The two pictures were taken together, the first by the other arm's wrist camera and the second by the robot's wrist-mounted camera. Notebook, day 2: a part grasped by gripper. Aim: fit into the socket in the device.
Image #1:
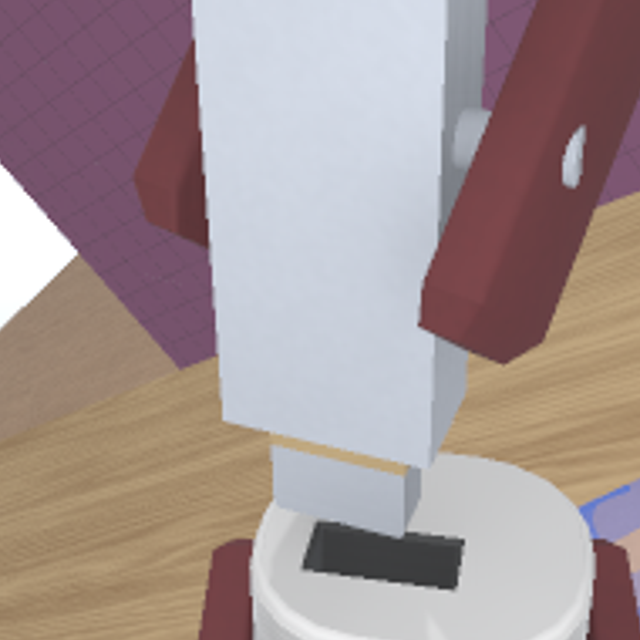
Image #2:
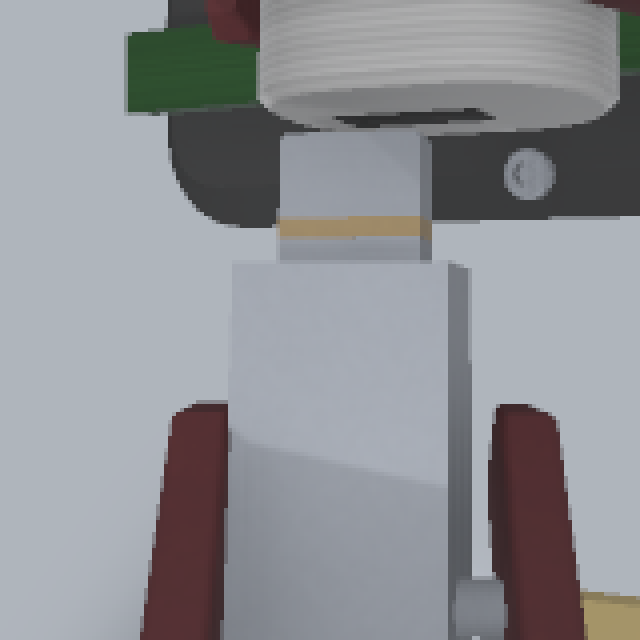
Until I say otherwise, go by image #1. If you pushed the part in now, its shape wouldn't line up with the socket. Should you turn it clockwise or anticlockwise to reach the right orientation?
Turn it anticlockwise.

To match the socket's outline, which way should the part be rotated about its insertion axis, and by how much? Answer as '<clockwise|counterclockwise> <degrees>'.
counterclockwise 9

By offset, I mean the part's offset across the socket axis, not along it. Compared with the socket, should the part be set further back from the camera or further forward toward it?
Further forward

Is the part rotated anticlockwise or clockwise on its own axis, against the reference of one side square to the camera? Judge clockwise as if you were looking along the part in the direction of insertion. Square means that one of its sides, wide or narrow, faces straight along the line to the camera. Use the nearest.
Clockwise

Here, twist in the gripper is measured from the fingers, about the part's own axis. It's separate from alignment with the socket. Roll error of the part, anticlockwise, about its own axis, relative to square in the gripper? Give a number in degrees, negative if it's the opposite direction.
15
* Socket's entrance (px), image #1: (384, 554)
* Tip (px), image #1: (347, 505)
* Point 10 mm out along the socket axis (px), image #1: (385, 431)
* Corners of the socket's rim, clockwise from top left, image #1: (320, 524), (458, 542), (451, 585), (307, 566)
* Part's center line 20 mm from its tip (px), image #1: (345, 241)
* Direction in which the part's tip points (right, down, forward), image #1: [-0.02, 0.87, 0.50]
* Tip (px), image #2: (356, 135)
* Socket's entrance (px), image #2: (414, 118)
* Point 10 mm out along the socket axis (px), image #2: (413, 276)
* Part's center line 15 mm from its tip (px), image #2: (352, 380)
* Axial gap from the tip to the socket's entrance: 1.4 mm
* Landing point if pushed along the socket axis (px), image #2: (357, 114)
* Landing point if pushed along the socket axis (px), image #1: (347, 520)

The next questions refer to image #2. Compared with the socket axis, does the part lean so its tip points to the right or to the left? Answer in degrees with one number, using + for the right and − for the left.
0
